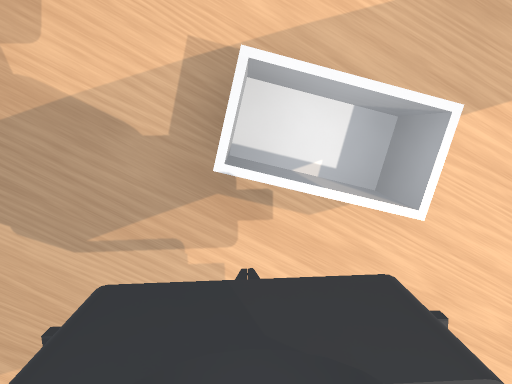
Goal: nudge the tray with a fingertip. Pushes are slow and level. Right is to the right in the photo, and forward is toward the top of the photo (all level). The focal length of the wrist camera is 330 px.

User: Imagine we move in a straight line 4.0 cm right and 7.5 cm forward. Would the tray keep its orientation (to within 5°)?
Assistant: No.
